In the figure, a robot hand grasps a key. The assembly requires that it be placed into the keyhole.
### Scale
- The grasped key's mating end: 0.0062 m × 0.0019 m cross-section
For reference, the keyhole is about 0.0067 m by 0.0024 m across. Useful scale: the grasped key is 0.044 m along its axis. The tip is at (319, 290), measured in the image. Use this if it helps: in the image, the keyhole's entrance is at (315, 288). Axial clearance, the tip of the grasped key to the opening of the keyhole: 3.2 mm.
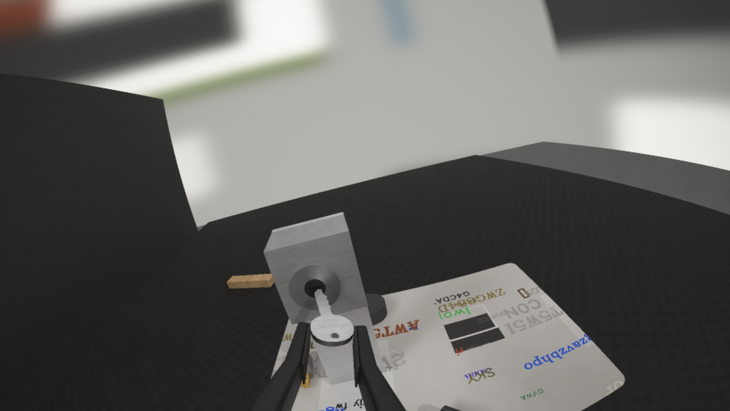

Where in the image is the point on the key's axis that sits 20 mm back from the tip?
(326, 312)
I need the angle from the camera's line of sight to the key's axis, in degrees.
35
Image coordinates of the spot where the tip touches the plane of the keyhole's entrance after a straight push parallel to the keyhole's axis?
(319, 287)
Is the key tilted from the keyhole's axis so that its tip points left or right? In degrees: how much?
8° left
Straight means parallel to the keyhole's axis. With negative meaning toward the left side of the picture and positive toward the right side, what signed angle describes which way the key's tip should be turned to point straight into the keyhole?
+8°
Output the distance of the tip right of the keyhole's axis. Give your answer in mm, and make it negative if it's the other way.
2.5
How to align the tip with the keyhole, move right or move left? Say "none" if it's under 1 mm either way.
left
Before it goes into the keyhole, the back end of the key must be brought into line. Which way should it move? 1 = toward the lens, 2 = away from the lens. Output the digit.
1
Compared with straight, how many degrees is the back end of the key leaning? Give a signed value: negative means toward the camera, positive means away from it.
+3°
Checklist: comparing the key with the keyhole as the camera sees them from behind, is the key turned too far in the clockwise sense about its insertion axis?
Yes
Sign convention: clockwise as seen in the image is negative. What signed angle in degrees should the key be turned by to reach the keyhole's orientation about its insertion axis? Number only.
18
